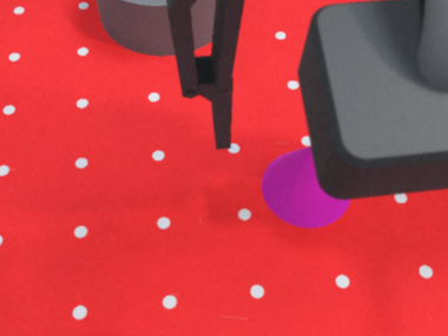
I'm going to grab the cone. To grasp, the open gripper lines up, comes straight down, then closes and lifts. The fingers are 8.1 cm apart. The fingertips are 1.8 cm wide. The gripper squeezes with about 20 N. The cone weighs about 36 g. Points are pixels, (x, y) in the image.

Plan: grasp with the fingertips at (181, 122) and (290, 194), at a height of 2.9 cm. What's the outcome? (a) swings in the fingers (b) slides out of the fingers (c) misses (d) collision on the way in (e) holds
c
